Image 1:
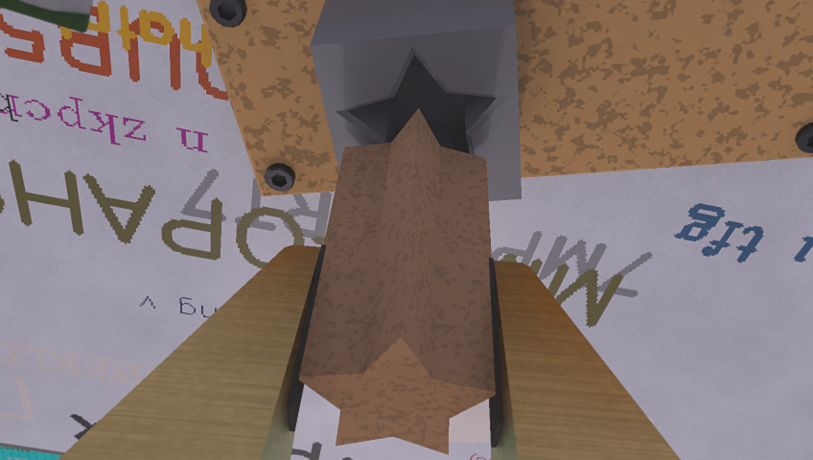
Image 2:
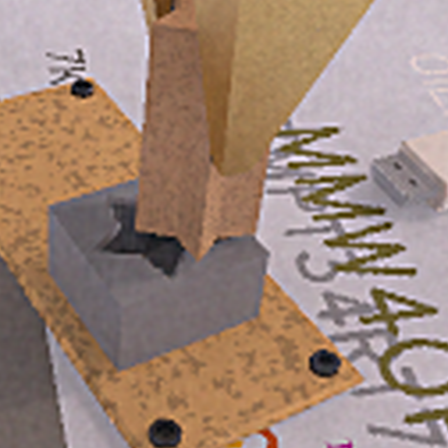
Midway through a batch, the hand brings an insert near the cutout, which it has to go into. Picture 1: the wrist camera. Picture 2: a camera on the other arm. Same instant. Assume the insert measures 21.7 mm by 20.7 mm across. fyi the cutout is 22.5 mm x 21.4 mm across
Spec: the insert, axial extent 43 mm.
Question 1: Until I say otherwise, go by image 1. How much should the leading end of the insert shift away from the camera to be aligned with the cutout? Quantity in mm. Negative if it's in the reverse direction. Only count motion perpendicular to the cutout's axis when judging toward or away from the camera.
-7

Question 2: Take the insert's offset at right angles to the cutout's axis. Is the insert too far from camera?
Yes

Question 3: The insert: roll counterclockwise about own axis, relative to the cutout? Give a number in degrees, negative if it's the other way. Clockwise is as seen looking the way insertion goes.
-11
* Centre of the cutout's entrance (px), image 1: x=423, y=128
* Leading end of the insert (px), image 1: x=413, y=171
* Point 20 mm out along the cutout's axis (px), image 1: x=418, y=212
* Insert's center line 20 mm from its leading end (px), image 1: x=406, y=259
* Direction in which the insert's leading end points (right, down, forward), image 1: [0.05, -0.66, 0.75]
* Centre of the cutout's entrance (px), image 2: x=156, y=229
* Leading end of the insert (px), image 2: x=195, y=218
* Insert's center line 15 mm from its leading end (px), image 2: x=202, y=154
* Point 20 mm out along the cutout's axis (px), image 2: x=164, y=143
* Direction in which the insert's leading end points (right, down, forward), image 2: [-0.12, 0.83, 0.55]
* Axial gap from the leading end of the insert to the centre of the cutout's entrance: 2 mm
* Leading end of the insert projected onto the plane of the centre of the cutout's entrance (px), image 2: x=194, y=226
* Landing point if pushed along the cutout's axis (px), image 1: x=414, y=164

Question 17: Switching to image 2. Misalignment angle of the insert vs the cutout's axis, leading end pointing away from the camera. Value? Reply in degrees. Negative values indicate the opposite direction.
0

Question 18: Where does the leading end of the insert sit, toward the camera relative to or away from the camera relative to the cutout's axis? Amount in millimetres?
2 mm away

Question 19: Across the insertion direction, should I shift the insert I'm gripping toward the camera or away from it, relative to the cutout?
I should shift it toward the camera.

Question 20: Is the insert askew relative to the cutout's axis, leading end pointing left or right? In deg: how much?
0°
